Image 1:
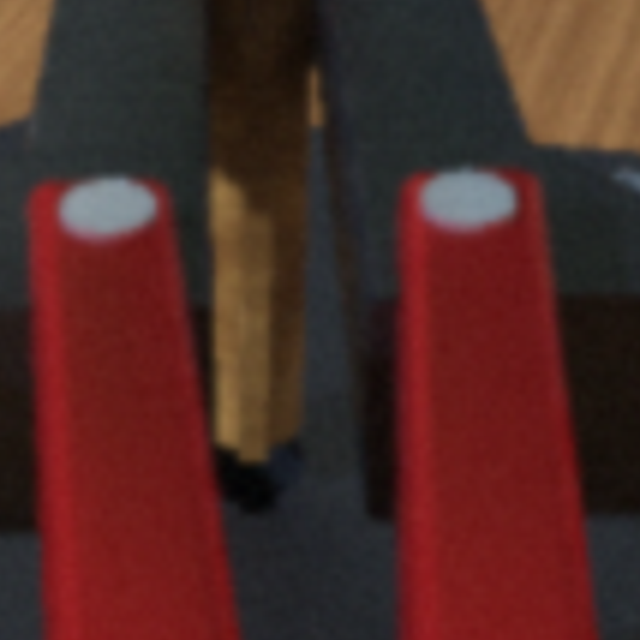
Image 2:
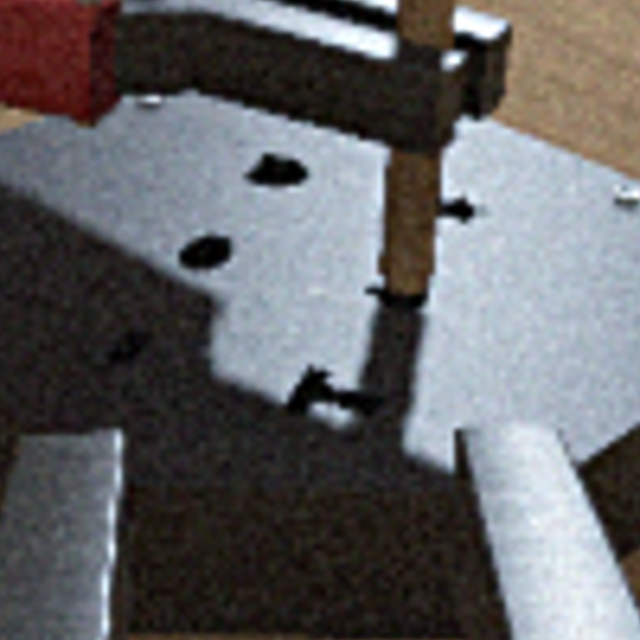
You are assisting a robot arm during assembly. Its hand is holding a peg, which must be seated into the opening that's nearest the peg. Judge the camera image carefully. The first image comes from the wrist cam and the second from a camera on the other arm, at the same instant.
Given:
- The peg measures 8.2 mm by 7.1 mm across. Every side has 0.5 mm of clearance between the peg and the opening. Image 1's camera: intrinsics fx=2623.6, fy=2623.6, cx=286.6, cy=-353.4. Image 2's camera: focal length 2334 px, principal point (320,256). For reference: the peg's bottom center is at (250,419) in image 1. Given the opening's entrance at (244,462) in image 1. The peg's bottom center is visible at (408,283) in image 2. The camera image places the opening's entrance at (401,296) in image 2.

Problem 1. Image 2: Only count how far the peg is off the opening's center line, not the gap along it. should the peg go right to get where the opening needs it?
no
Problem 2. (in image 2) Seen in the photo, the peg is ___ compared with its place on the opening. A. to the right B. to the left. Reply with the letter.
A
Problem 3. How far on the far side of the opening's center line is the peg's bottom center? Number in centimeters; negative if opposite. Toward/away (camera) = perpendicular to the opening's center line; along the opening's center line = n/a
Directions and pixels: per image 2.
-0.08
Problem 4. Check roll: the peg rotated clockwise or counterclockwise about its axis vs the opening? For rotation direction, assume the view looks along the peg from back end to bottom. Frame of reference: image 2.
clockwise
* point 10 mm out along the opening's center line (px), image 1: (244,337)
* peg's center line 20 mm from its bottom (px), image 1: (255,165)
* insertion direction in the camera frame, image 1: [0.00, 0.94, 0.35]
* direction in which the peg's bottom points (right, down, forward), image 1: [-0.02, 0.93, 0.37]
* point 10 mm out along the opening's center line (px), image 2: (407,236)
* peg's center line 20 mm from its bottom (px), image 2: (418,161)
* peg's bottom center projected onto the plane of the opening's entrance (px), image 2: (406,299)
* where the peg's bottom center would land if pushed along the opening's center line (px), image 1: (250,451)
